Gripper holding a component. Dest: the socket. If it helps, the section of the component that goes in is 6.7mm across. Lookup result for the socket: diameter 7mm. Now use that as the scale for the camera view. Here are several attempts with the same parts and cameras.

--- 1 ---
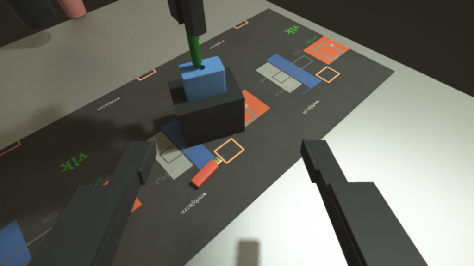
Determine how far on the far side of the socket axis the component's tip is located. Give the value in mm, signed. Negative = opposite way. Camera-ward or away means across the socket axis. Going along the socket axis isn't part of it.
1.1
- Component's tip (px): [197, 66]
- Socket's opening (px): [201, 67]
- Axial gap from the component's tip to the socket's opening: 0.2 mm

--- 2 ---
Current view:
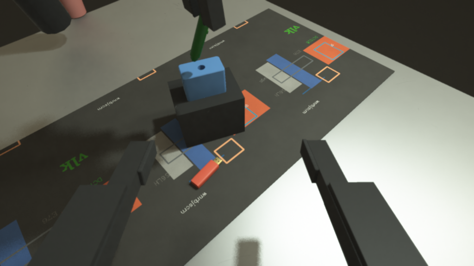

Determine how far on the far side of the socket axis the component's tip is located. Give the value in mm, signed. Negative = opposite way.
-6.1
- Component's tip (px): [193, 60]
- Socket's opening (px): [201, 67]
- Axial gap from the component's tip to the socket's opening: 13.7 mm

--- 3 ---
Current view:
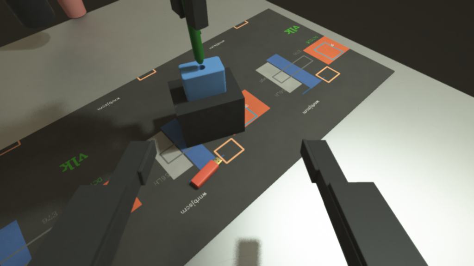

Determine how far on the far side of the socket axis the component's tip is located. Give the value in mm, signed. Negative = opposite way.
0.0
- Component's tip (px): [200, 62]
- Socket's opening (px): [201, 67]
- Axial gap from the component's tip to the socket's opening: 5.0 mm

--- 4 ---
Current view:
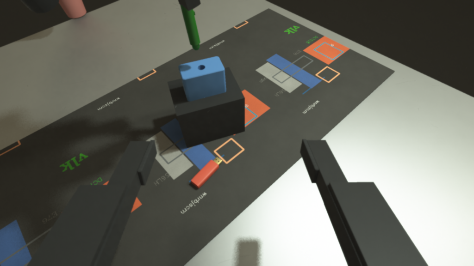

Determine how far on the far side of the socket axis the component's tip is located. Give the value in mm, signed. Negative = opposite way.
2.3
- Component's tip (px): [196, 49]
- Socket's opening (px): [201, 67]
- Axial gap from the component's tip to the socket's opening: 18.3 mm

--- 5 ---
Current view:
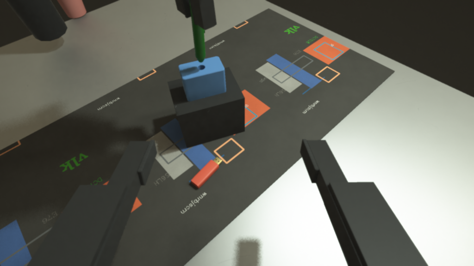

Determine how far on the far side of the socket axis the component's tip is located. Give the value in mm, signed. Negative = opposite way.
-1.2
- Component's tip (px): [200, 60]
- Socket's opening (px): [201, 67]
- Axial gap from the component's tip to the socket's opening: 8.0 mm
